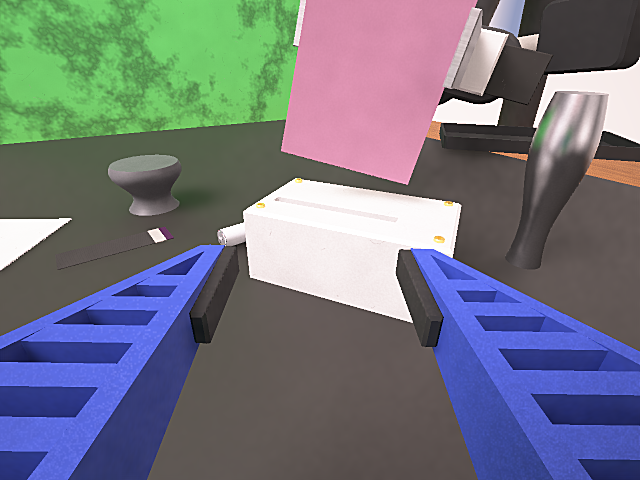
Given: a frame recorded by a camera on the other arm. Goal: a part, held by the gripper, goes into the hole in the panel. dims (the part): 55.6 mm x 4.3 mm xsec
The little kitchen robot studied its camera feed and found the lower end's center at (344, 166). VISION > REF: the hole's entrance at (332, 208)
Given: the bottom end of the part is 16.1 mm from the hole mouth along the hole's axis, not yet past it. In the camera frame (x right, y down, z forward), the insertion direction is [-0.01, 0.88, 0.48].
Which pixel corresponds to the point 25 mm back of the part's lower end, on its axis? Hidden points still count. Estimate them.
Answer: (360, 106)
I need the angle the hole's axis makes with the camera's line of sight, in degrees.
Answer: 67
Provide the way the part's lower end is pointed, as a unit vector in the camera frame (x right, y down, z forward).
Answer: [-0.22, 0.84, 0.50]
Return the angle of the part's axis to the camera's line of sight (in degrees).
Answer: 73
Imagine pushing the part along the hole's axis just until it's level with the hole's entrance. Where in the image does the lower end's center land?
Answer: (342, 201)
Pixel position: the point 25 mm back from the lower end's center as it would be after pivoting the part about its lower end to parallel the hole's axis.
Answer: (347, 104)
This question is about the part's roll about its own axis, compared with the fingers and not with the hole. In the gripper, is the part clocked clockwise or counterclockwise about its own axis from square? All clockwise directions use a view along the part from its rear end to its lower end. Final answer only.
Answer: Counterclockwise
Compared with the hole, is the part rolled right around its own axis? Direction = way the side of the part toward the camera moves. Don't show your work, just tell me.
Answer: Yes
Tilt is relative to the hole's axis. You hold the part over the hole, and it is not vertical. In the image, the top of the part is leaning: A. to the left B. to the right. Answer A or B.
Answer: B
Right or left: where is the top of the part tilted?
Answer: right
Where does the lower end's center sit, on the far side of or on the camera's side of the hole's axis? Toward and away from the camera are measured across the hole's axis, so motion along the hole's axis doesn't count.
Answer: Far side
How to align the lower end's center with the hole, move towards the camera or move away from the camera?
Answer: Towards
